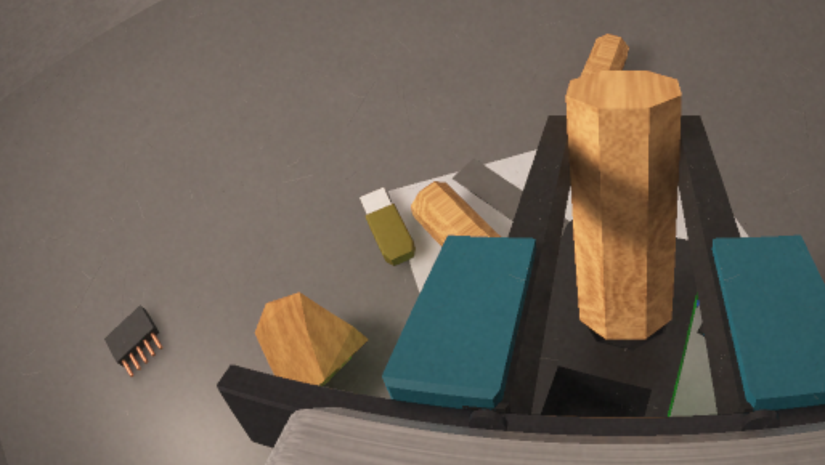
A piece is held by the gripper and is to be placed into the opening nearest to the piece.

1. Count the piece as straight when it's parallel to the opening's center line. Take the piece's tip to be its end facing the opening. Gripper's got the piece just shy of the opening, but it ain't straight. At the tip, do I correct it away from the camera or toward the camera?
Away

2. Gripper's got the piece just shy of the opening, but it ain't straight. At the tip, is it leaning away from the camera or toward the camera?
Toward

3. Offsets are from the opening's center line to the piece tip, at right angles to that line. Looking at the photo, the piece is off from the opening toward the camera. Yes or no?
Yes

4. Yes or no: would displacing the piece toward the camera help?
No
